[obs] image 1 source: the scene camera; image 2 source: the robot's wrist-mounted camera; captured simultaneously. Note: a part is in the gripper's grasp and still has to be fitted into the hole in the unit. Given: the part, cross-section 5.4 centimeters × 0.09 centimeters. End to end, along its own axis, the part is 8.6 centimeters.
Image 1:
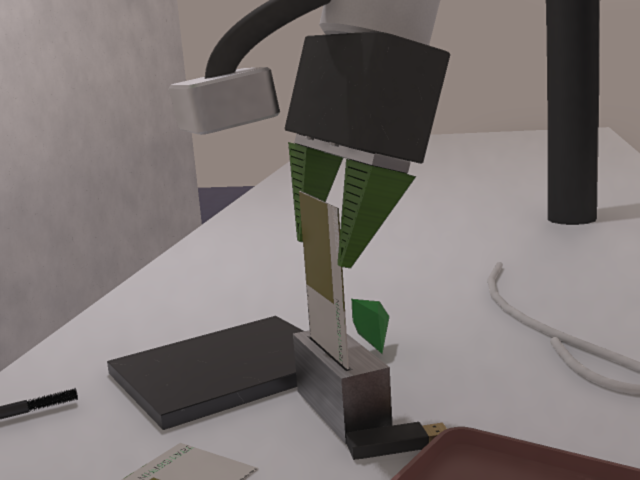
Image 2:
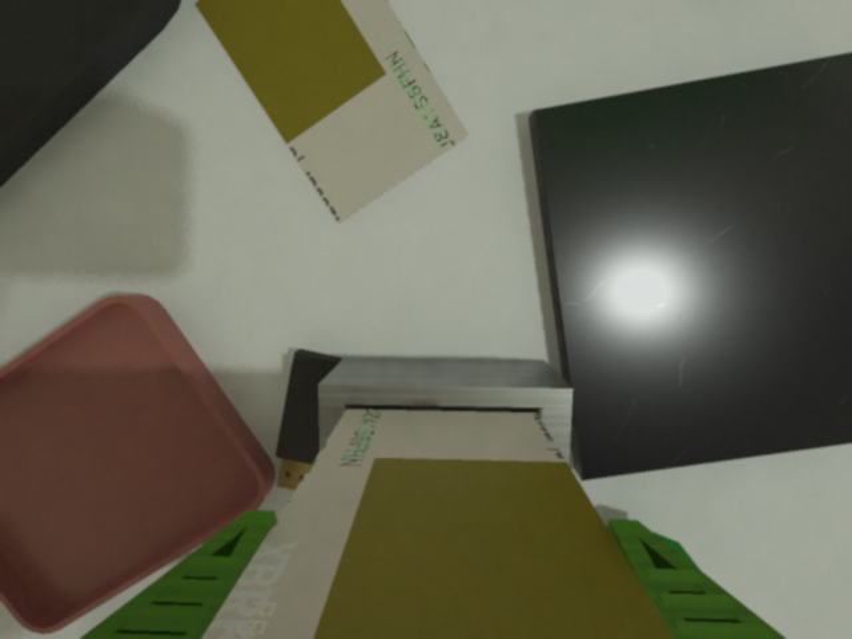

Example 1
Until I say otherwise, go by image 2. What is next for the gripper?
It's lined up and straight, so guide it straight in.
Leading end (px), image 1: (328,351)
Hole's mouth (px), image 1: (328,352)
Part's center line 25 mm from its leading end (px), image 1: (325,309)
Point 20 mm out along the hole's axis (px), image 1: (326,317)
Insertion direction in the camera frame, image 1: [0.07, 0.96, 0.26]
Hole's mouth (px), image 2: (441,412)
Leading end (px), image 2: (441,412)
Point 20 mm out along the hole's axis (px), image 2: (441,439)
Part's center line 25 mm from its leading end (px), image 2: (440,447)
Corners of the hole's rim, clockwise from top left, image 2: (344,406), (539,409), (539,418), (344,414)
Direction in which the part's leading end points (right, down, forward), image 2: [0.04, -0.13, 0.99]
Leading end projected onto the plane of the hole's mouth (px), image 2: (441,412)
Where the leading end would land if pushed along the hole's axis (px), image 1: (328,352)
